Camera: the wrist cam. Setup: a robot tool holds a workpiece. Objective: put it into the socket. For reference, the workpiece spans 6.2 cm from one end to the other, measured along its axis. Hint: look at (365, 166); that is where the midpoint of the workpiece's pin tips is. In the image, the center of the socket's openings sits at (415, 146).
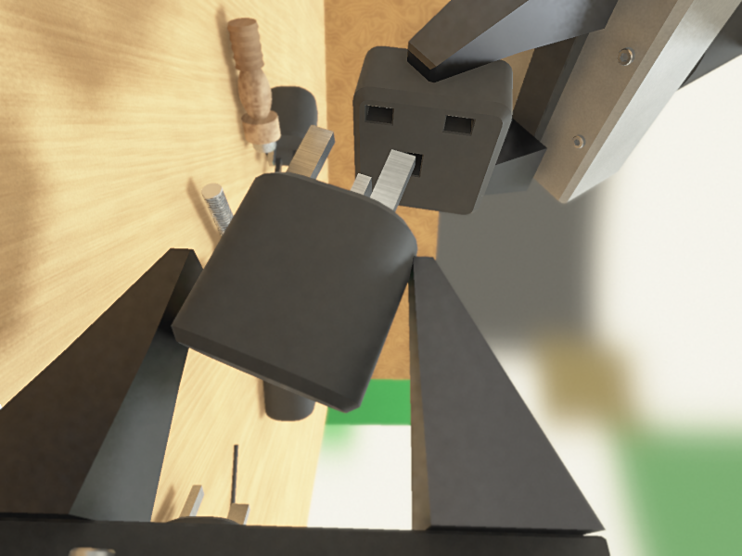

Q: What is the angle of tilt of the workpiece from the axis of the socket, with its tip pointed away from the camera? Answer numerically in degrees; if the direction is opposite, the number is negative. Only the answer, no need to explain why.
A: -10
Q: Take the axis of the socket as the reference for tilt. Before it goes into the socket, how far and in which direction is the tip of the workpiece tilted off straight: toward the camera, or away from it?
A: 10° toward the camera
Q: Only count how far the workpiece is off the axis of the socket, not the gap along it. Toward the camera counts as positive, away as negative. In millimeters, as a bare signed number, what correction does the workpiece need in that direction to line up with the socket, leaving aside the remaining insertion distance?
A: -1.4
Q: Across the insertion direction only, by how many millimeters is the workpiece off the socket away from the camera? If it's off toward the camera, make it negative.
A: -1.4 mm
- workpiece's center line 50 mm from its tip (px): (287, 331)
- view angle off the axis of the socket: 43°
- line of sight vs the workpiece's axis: 58°
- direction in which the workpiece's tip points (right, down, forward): [0.36, -0.87, 0.32]
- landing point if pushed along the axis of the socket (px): (372, 134)
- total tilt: 14°
